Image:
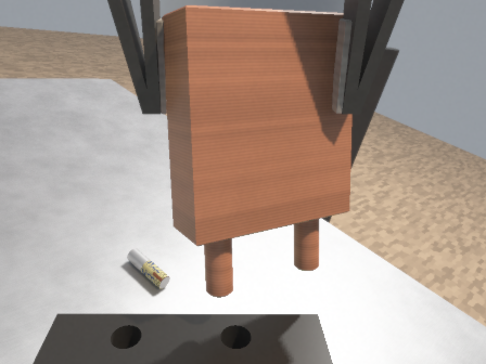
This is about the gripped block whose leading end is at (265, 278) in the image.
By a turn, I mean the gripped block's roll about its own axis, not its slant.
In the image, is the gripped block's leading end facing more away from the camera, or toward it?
Away
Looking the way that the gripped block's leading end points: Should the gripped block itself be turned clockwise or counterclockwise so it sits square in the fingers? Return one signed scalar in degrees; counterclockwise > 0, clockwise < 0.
-27
